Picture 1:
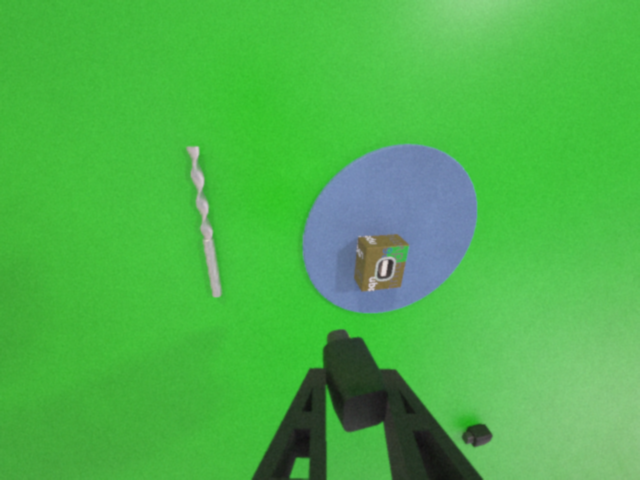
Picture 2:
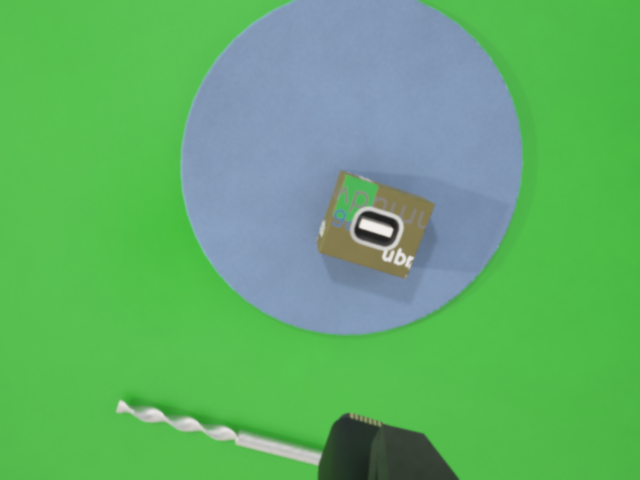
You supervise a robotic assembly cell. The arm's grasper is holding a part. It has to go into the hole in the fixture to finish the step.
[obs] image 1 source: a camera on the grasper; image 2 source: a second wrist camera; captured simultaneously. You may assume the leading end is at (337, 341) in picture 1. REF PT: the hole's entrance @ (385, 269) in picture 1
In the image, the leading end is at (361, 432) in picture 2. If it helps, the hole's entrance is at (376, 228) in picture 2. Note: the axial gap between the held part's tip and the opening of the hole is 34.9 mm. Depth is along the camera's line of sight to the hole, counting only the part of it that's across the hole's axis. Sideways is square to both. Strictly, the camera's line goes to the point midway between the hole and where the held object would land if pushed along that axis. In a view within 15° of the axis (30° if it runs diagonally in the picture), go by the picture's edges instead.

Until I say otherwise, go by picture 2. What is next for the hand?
Tilt the part's rear end 4° right and 5° away from the camera, pivoting on its leading end. Shift the part 18.9 mm right and 26.5 mm toward the camera. Then guide it straight in.

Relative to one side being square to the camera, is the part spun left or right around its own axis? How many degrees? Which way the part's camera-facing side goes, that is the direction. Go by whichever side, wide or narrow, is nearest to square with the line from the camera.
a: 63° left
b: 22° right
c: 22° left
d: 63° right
b
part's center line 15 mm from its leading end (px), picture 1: (352, 380)
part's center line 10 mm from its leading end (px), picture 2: (364, 468)
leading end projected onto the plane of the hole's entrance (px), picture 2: (343, 345)
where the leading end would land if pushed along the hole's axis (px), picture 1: (316, 280)
